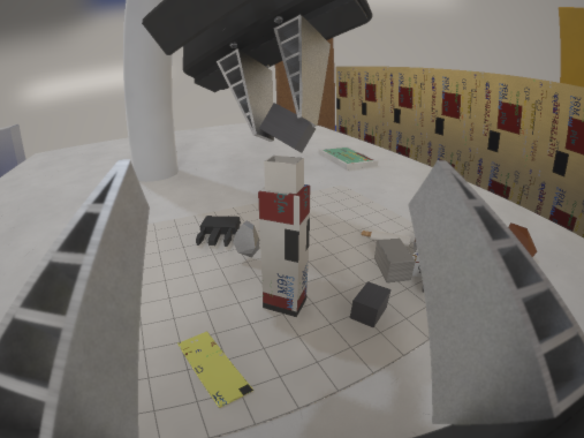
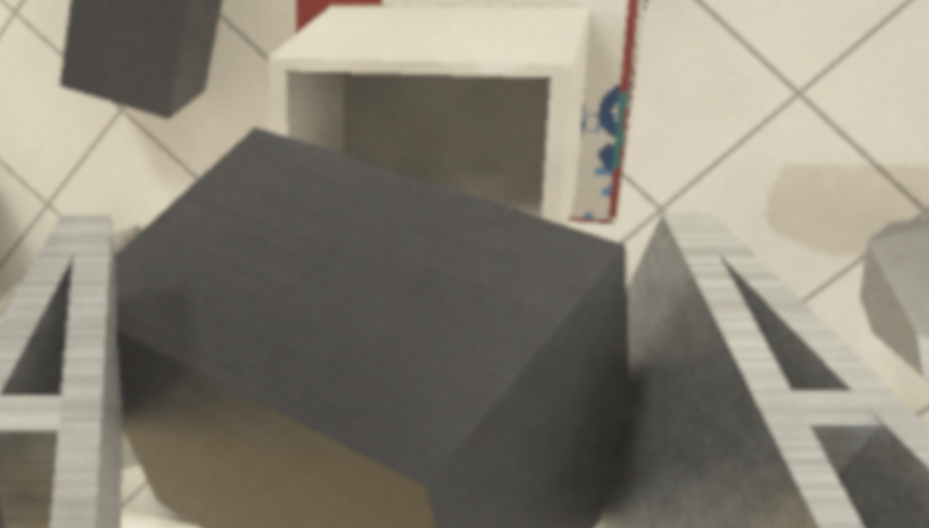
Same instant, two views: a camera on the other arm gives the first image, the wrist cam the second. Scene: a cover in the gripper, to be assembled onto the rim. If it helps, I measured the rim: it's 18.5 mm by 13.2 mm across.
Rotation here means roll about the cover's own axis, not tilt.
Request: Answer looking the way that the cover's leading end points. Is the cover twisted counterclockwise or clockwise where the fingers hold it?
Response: counterclockwise
